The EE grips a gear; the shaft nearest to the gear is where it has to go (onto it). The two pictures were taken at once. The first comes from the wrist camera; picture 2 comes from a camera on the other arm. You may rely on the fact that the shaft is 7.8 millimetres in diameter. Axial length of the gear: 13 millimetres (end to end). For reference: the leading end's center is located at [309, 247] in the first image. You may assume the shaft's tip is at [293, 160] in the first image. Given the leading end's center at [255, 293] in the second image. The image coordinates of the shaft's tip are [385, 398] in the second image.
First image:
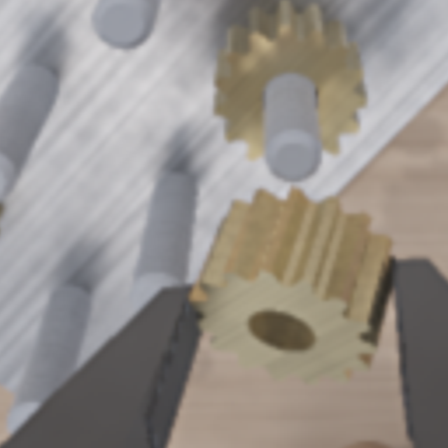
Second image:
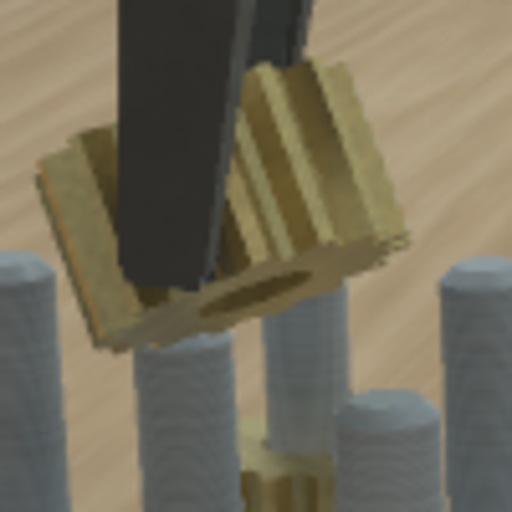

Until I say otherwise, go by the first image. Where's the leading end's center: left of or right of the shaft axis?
right

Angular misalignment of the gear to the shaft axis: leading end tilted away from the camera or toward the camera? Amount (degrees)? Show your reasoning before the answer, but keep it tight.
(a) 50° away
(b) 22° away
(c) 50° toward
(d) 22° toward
Leading end at [309, 247]
10 mm back along its center line: [288, 310]
If it were straight, that would be at [311, 288]
The difference has a component of 25.9 px away from the camera
At about 6.98 px/mm, that's 25.9 / 6.98 = 3.7 mm
Its rear end leans asin(3.7 / 10) = 22° that way, so its leading end points toward the camera
Answer: d

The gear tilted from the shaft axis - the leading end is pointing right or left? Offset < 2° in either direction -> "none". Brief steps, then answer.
Leading end at [309, 247]
10 mm back along its center line: [288, 310]
If it were straight, that would be at [311, 288]
The difference has a component of 25.0 px left
At about 8.17 px/mm, that's 25.0 / 8.17 = 3.1 mm
Its rear end leans asin(3.1 / 10) = 18° that way, so its leading end points right
Answer: right

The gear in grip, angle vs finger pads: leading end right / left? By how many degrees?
17° right

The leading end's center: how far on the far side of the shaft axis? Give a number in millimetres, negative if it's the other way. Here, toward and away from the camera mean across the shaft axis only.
+8.8

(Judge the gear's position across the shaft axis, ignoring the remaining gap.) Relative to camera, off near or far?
Far
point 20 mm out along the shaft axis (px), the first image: [297, 233]
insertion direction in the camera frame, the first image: [-0.08, -0.39, 0.92]
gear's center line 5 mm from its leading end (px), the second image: [231, 228]
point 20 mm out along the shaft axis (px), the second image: [373, 125]
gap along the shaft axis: 8.0 mm
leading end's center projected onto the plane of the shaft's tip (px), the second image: [261, 401]
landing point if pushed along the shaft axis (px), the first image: [306, 218]
